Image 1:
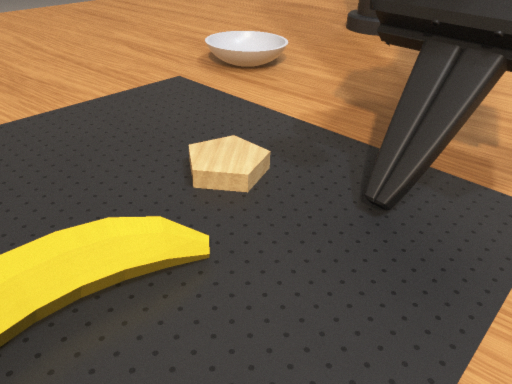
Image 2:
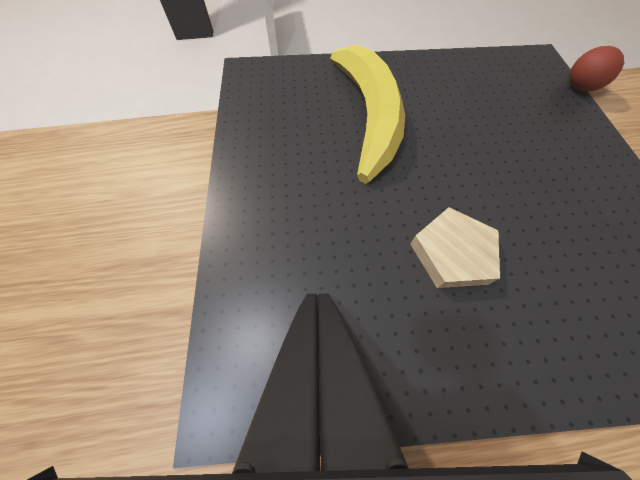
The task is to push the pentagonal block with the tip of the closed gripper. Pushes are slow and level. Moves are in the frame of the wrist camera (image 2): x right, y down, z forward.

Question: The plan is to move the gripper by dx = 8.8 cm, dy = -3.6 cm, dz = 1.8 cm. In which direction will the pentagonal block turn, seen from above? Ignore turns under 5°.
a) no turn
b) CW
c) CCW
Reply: b

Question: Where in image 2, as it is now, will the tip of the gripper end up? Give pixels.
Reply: (451, 240)

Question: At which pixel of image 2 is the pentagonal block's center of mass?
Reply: (456, 249)
